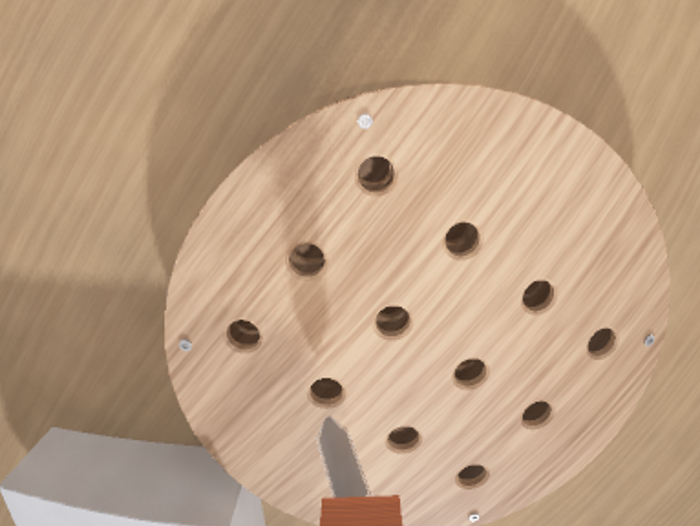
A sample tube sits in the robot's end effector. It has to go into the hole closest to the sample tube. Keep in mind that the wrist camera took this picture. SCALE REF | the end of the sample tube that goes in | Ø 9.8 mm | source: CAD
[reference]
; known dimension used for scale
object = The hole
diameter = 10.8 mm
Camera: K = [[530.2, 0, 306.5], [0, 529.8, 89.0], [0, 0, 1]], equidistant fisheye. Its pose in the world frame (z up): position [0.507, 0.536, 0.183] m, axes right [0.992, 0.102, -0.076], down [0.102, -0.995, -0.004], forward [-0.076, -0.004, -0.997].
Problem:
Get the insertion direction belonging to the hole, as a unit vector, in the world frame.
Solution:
[0.00, 0.00, -1.00]

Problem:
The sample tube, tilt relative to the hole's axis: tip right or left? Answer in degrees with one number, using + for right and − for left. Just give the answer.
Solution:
-14

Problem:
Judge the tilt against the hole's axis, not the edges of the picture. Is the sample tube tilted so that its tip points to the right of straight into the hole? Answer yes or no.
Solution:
no

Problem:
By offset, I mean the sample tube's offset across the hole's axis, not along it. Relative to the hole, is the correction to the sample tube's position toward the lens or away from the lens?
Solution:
Toward the lens

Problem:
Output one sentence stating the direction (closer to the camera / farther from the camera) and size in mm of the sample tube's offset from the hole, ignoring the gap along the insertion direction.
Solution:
The sample tube is 2.2 mm farther from the camera.

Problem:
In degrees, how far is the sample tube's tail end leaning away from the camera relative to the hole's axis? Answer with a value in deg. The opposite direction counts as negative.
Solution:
6

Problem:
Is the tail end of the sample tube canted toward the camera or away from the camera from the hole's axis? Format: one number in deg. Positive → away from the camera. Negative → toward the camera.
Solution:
6

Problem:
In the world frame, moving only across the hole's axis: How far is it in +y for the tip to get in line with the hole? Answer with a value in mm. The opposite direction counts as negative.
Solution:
2.1

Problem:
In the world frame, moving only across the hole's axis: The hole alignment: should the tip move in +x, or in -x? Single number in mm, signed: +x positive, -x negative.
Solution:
-1.1

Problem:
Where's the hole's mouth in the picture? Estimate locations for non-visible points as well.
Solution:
x=326, y=393

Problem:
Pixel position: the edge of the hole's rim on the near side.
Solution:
x=327, y=379

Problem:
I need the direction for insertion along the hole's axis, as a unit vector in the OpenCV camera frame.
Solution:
[0.08, 0.00, 1.00]

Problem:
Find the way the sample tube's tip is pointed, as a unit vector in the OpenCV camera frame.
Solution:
[-0.16, -0.11, 0.98]

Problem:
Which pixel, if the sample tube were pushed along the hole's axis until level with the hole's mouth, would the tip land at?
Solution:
x=328, y=398

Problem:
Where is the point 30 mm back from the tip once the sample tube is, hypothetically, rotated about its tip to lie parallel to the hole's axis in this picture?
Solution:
x=322, y=480
